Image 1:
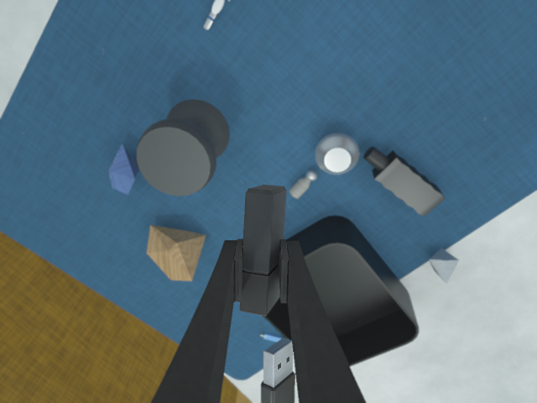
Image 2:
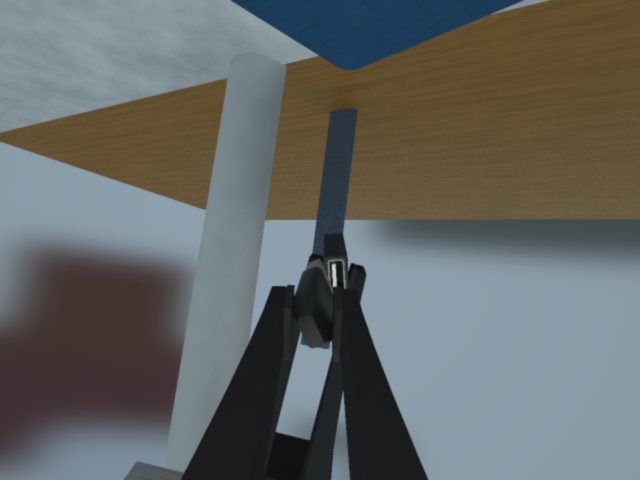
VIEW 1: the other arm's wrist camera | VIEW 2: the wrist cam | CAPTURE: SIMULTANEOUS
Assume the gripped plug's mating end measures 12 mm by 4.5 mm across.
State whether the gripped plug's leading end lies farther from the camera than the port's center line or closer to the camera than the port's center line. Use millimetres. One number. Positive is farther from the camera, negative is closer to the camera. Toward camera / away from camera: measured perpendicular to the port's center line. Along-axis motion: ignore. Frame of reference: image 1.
+4.3
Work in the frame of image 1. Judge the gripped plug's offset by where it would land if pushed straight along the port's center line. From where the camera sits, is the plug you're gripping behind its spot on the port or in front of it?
Behind
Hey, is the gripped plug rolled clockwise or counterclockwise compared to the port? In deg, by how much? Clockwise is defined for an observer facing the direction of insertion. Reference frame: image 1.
counterclockwise, 20 degrees
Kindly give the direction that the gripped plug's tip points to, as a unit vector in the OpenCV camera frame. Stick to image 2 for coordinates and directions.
[0.06, -0.24, 0.97]
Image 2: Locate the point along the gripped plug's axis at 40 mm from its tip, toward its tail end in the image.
(311, 324)
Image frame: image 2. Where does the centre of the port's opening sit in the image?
(336, 276)
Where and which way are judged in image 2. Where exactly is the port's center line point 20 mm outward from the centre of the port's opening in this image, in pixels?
(338, 295)
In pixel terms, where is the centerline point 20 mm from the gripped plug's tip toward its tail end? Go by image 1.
(278, 398)
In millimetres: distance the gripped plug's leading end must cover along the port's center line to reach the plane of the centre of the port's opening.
16.5 mm
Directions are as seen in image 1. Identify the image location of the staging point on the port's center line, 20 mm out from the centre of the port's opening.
(257, 360)
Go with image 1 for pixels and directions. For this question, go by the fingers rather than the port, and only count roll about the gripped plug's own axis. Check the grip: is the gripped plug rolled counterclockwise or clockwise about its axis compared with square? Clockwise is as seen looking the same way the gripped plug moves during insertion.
counterclockwise
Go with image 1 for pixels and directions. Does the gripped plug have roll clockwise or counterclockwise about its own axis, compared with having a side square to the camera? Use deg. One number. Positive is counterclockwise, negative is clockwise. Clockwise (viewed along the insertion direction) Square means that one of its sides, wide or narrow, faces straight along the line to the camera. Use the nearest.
+35
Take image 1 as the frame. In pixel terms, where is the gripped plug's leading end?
(278, 345)
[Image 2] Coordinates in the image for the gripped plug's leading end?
(320, 276)
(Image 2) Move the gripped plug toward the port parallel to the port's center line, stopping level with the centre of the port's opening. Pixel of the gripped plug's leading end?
(320, 262)
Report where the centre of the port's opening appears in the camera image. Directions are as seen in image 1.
(260, 304)
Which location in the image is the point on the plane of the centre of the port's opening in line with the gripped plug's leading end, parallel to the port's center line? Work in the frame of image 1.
(281, 300)
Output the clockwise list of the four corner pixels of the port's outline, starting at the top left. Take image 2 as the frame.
(329, 261), (342, 260), (344, 291), (331, 292)
